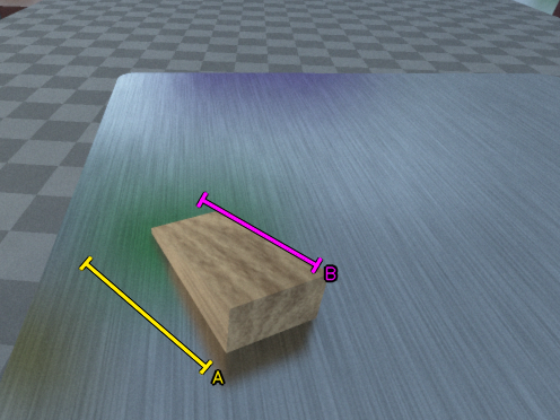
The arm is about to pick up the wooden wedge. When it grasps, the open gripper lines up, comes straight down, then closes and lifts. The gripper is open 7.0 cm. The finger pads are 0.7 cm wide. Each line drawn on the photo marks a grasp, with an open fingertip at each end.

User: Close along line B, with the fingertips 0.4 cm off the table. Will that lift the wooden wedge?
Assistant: No
